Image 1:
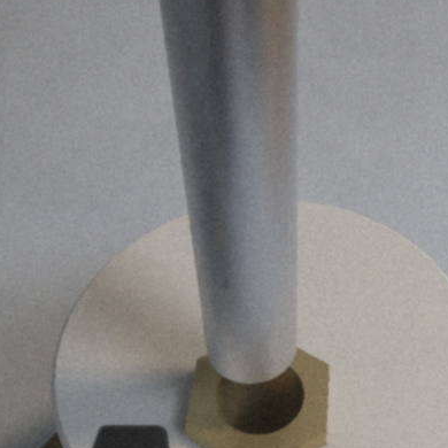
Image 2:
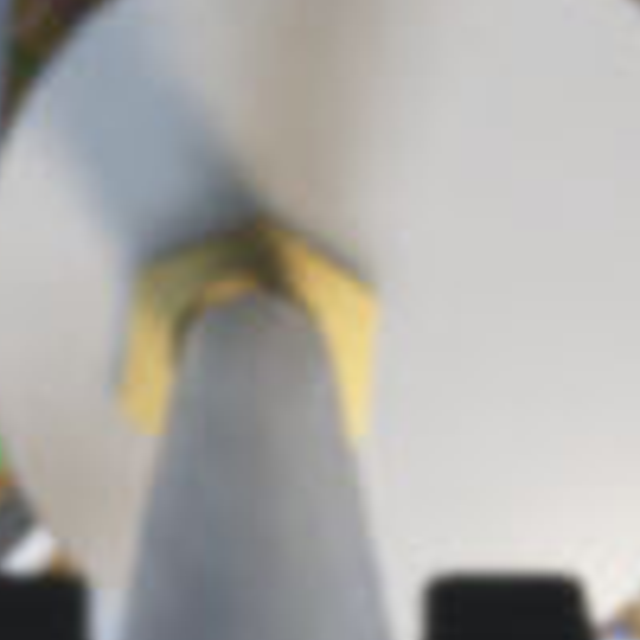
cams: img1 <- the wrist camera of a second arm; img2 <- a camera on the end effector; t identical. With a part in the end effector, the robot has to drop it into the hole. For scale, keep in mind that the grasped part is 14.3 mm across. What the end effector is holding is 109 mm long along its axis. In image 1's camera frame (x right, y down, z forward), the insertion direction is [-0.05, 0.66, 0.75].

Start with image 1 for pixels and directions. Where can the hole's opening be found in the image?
x=259, y=394

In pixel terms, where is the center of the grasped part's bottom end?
x=252, y=345

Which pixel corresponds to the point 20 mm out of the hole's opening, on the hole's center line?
x=255, y=325

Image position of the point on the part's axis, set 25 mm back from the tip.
x=245, y=240

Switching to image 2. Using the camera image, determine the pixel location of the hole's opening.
x=249, y=357

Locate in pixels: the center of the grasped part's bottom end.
x=256, y=370

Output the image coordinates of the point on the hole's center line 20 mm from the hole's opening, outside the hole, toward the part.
x=249, y=400

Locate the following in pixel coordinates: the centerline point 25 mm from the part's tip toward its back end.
x=256, y=431

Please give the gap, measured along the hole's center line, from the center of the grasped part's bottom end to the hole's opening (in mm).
13.2

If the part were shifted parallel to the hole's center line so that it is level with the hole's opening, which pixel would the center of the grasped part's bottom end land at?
x=256, y=344

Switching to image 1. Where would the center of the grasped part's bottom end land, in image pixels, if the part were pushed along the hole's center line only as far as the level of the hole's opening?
x=254, y=389

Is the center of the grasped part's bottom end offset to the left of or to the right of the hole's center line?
left

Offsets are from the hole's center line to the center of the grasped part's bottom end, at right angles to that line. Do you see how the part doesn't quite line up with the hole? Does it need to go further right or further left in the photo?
It needs to go further right.

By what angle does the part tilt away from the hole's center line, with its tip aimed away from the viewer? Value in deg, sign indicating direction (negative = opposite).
0

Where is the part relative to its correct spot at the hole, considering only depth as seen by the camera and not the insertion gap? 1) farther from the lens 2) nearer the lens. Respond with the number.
1
